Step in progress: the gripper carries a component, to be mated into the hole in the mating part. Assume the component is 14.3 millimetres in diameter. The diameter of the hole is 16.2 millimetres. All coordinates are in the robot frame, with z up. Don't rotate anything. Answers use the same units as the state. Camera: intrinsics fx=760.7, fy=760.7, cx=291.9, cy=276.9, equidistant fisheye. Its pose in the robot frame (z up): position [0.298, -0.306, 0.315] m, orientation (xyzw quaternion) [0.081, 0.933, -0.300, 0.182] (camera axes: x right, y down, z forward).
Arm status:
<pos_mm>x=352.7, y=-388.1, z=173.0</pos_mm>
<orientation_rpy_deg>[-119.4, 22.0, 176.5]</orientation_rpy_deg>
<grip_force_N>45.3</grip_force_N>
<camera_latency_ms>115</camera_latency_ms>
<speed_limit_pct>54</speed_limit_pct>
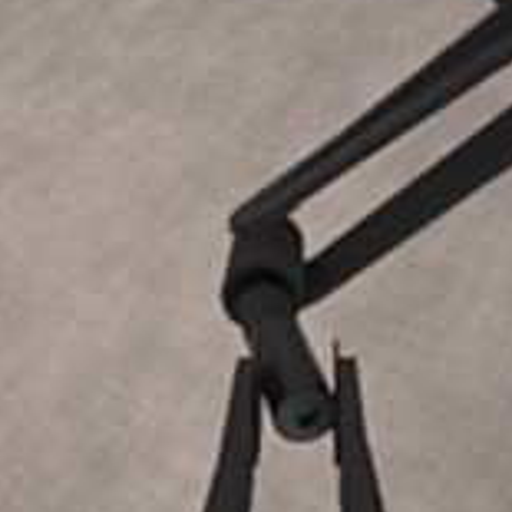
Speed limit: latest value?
54%
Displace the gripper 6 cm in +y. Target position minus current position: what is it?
x=0.0, y=60.0, z=0.0
